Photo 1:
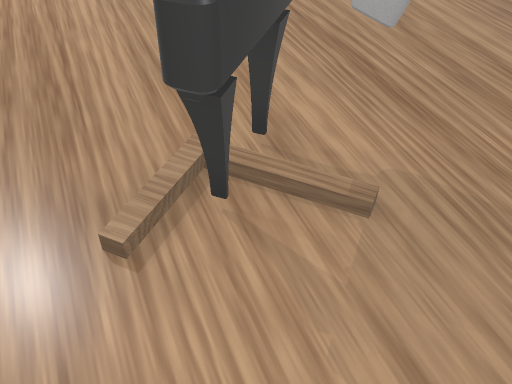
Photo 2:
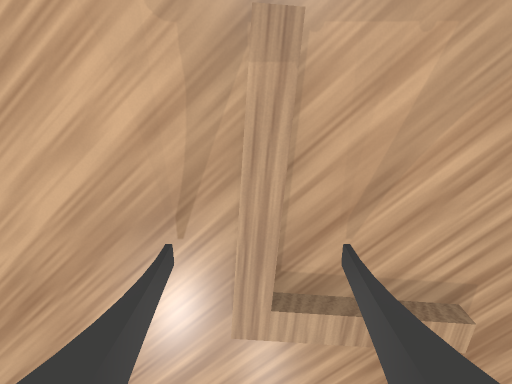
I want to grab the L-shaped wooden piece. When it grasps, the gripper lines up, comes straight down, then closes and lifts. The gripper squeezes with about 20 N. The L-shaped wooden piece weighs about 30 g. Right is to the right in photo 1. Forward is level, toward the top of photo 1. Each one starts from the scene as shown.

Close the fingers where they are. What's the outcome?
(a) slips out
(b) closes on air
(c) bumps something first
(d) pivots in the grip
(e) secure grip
e

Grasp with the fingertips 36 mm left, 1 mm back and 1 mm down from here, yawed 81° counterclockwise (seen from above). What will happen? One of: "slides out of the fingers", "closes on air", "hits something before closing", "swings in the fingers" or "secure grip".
secure grip

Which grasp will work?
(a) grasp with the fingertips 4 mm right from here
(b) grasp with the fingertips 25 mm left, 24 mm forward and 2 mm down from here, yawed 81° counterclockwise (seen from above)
(a)
